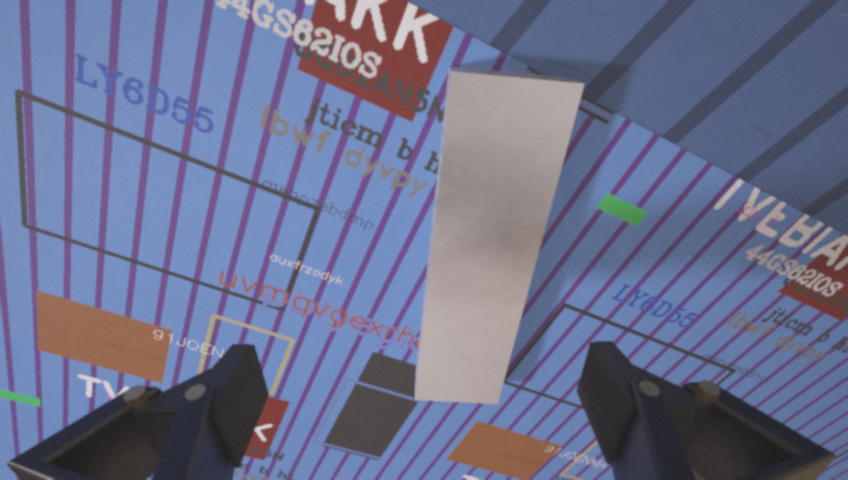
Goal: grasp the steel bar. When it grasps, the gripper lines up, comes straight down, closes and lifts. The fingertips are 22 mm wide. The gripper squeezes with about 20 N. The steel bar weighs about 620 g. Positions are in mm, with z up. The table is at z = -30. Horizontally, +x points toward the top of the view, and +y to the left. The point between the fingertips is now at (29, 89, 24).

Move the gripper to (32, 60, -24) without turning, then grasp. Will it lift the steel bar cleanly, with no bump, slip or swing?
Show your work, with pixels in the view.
Open fingertips: (373, 271) and (613, 270)
Their height above the table: 6 mm
Way in: clear.
The fingers overlap it by 8 mm from their tips.
Width at the pads: 40 mm
Once gripped, the pads press on it head-on.
Weight: about 620 g
Center of mass: (478, 268), 2 mm horizontally from the middle of where it's gripped
The pads can hold that.
Answer: Yes

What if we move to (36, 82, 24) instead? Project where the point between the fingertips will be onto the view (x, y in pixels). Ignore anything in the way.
(446, 350)

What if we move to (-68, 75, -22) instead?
(449, 429)

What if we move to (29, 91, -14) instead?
(418, 294)
